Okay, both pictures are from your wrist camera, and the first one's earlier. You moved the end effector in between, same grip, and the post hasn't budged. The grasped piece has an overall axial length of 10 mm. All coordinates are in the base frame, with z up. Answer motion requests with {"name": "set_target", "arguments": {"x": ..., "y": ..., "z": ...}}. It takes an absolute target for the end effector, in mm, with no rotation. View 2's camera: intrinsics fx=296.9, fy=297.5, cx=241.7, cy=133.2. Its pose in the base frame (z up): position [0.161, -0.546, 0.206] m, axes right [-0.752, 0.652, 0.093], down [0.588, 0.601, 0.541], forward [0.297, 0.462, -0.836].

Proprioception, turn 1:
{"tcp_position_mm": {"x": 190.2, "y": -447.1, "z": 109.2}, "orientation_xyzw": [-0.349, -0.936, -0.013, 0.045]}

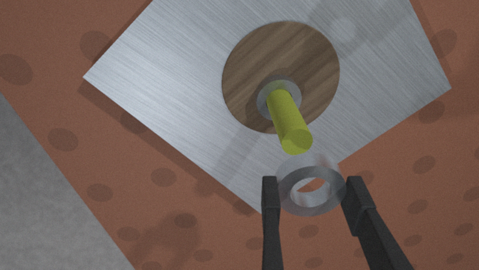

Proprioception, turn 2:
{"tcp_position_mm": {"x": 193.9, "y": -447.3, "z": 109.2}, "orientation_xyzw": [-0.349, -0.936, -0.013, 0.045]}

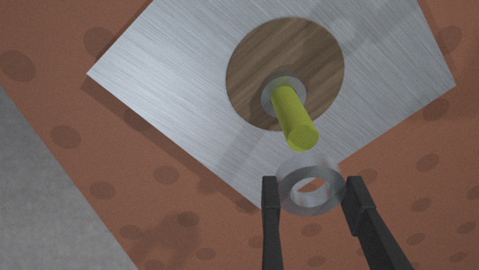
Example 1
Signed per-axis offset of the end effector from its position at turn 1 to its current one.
{"x": 3.7, "y": -0.2, "z": 0.0}
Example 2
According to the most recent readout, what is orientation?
[-0.349, -0.936, -0.013, 0.045]
